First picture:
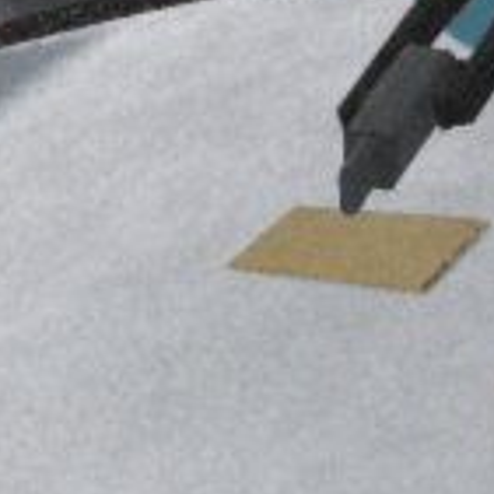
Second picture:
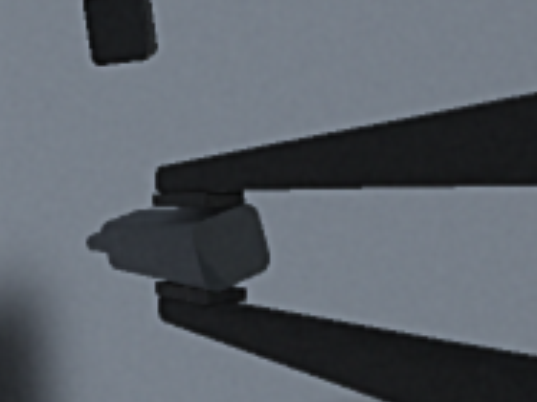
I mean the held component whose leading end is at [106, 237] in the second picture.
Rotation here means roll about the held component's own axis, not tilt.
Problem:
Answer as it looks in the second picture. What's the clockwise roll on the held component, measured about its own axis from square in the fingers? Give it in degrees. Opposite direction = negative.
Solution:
-17
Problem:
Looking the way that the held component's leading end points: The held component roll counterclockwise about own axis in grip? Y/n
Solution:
yes
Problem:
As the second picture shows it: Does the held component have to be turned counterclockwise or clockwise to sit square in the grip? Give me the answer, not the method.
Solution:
clockwise
